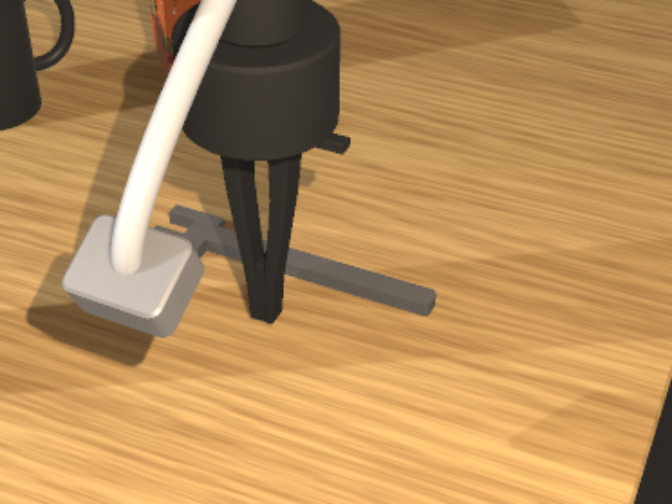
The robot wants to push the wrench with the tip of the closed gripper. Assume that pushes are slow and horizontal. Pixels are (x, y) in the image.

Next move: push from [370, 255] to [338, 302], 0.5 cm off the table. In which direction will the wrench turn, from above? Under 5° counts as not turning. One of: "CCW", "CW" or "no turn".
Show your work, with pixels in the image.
In the image, it goes mostly down.
The center of mass is at [280, 258].
The push's line passes right of the center of mass.
Pushing down, right of the center of mass, turns it clockwise.
Answer: CW
